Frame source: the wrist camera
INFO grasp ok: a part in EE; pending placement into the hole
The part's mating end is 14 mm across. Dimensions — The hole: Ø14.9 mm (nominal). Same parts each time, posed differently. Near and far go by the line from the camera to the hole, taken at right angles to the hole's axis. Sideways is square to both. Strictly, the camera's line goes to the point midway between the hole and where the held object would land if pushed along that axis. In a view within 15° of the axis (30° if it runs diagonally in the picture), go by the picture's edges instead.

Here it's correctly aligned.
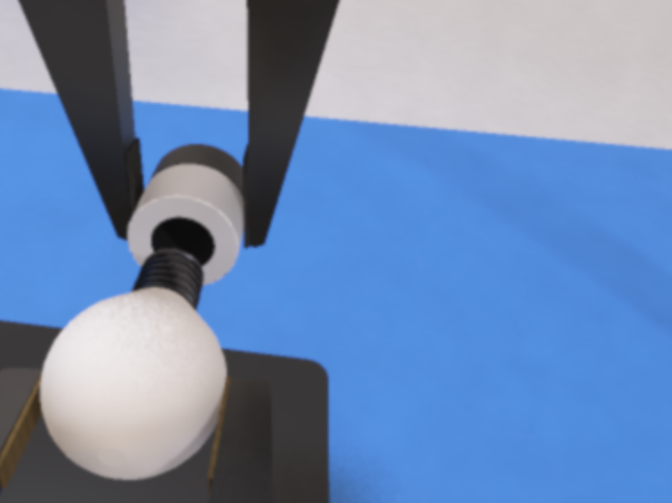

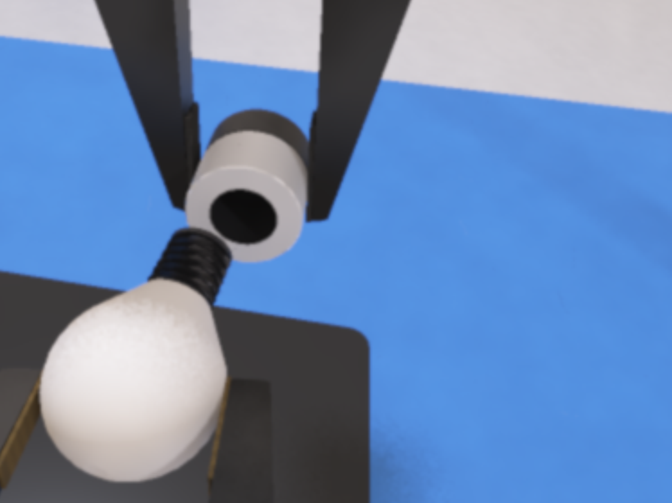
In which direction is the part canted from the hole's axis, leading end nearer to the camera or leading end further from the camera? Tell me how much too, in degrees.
15° nearer
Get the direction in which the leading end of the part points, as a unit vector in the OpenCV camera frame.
[0.25, -0.72, 0.65]
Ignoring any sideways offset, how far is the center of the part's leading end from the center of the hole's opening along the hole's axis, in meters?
0.0089 m

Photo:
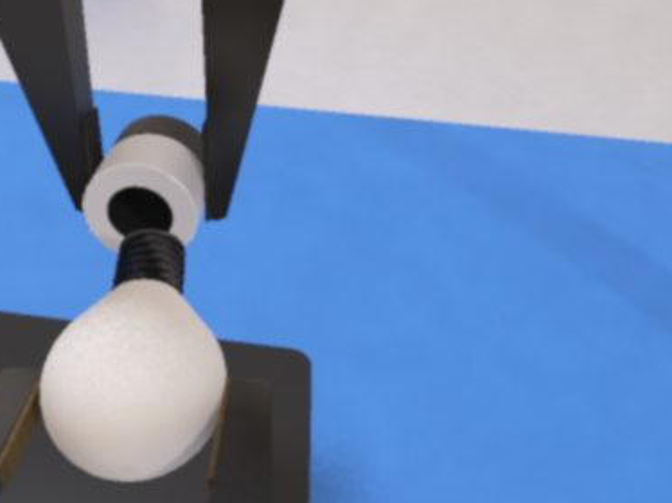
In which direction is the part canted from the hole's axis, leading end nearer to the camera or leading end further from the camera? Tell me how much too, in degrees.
9° nearer
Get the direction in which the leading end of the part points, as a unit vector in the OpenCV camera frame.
[-0.08, -0.70, 0.71]
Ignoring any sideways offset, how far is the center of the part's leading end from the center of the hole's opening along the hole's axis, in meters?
0.0120 m

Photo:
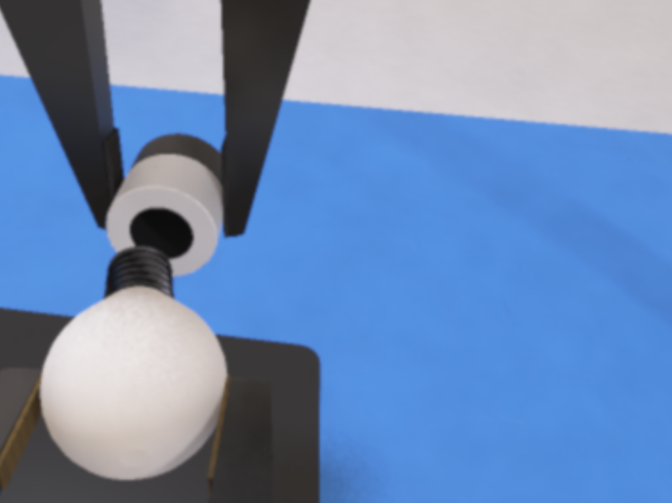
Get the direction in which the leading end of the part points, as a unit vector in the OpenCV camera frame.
[-0.19, -0.55, 0.81]
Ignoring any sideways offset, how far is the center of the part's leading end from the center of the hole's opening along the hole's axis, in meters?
0.0135 m

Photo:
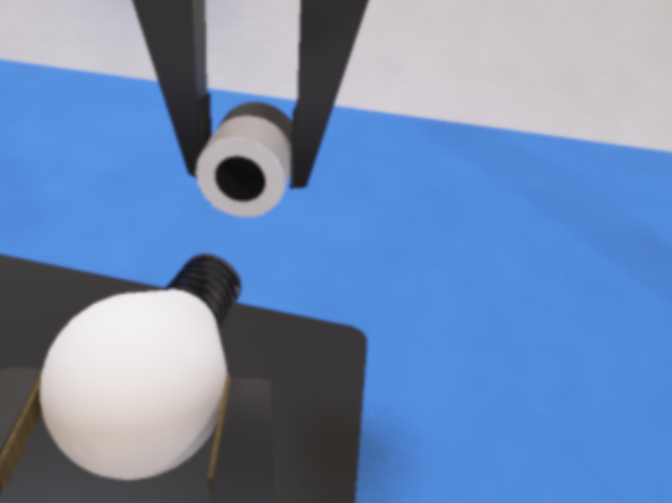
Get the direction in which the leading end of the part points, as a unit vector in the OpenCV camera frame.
[0.29, -0.49, 0.82]
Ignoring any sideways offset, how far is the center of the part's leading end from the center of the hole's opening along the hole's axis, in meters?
0.0513 m

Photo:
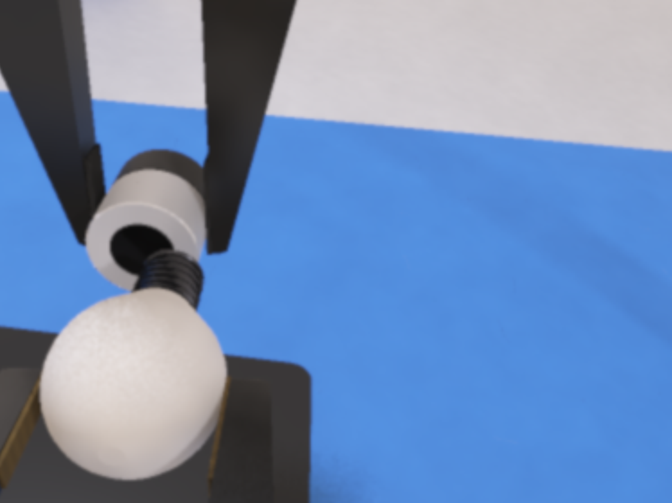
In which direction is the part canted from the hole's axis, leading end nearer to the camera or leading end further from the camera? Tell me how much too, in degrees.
1° further
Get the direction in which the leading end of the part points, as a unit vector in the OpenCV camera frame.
[0.02, -0.52, 0.86]
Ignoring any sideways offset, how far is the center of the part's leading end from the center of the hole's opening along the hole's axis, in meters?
0.0082 m

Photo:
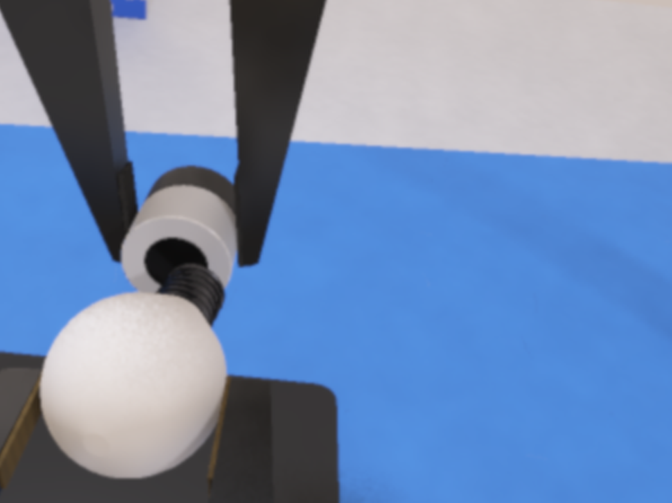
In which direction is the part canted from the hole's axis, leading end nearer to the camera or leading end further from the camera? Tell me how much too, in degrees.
3° further
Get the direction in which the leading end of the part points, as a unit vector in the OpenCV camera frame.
[0.16, -0.40, 0.90]
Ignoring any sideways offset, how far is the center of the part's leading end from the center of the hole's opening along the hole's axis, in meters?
0.0096 m
